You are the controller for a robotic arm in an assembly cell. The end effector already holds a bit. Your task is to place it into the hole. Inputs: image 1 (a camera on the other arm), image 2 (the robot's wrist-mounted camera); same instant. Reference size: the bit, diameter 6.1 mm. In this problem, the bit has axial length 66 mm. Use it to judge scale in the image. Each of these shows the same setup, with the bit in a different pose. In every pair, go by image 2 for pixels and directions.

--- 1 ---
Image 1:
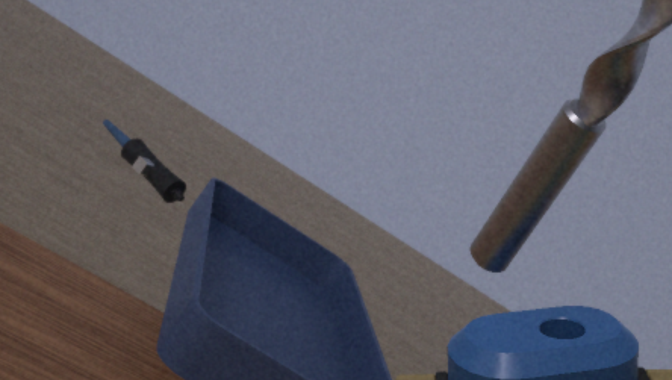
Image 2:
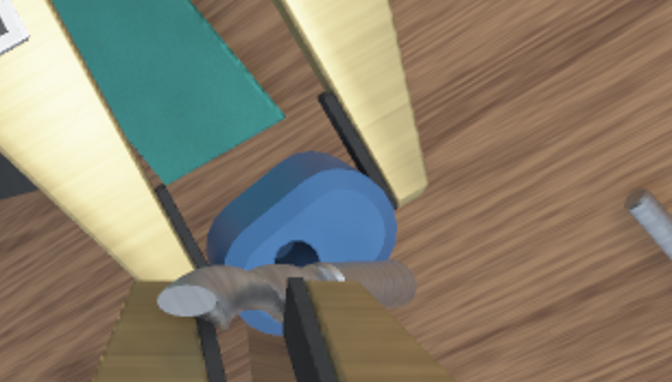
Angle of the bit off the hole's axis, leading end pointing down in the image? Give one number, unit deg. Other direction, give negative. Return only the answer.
11.0
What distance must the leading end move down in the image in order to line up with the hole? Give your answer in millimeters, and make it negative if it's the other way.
-1
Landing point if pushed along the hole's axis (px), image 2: (377, 268)

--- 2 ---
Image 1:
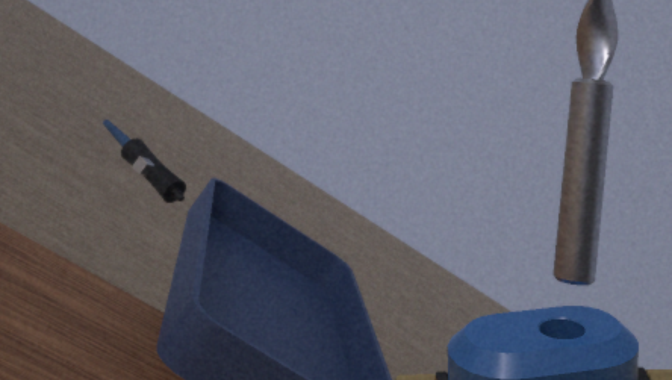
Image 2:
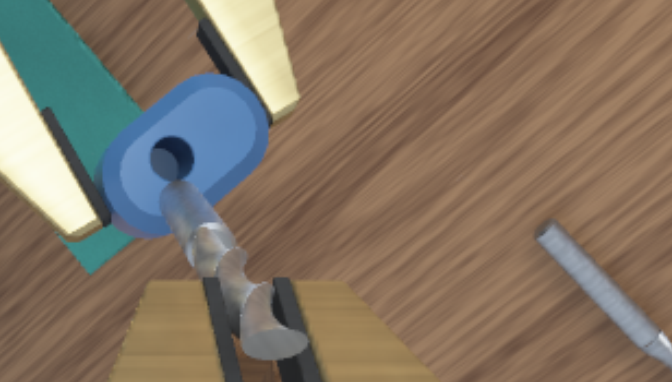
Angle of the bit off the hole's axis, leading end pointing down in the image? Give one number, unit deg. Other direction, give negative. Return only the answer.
-14.7
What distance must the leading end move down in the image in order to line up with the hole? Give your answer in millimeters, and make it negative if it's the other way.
-6
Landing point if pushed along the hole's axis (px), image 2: (175, 203)
